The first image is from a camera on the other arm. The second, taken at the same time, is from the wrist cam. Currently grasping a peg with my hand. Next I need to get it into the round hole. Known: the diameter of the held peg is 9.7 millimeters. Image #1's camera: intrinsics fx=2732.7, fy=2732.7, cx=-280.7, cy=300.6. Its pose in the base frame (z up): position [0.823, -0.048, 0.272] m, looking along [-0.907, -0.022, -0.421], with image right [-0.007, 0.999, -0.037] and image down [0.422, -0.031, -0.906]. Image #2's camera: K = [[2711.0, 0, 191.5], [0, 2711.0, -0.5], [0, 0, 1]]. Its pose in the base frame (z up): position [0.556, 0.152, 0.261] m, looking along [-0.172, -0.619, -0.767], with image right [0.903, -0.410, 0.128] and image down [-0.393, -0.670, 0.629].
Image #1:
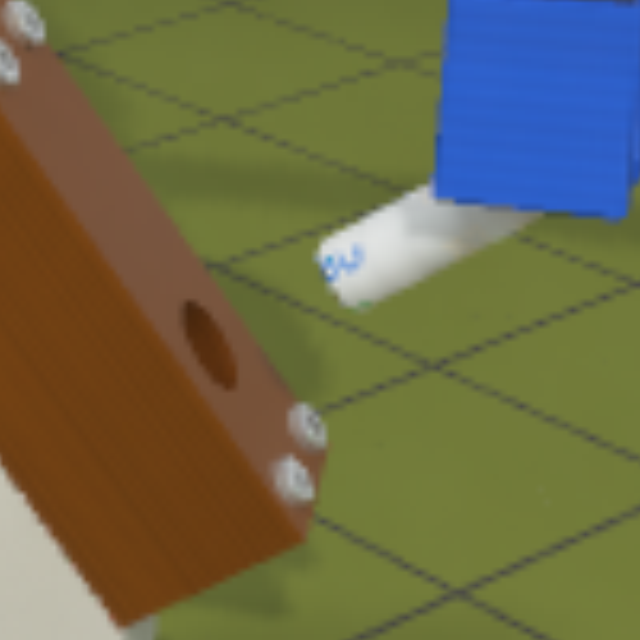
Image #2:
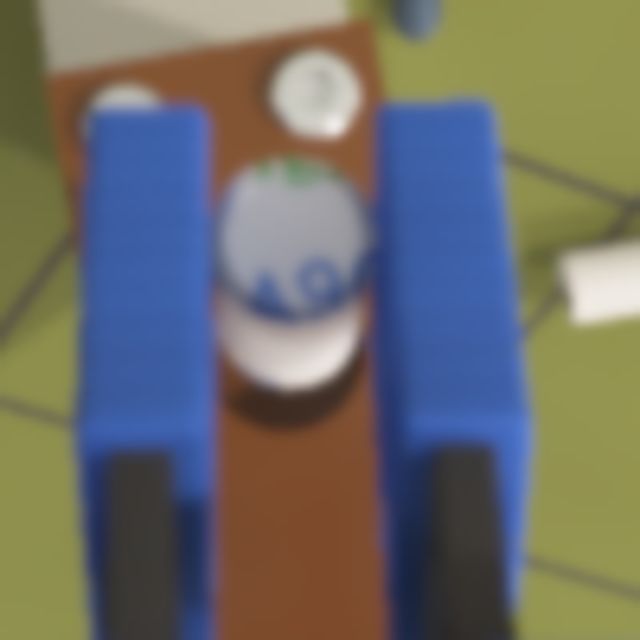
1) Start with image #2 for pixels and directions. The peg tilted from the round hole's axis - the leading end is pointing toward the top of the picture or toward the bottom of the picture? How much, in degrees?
0°
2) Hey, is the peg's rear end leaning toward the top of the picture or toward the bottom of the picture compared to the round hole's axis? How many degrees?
0°
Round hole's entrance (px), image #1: (209, 345)
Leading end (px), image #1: (336, 279)
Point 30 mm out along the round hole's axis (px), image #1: (420, 233)
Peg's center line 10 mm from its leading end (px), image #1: (407, 241)
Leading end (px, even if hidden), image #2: (286, 316)
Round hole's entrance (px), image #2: (283, 350)
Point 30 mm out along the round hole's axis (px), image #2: (288, 293)
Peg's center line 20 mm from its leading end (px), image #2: (290, 273)
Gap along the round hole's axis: 0.0183 m
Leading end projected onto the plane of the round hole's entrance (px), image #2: (284, 349)
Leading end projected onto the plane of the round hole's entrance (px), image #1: (210, 346)
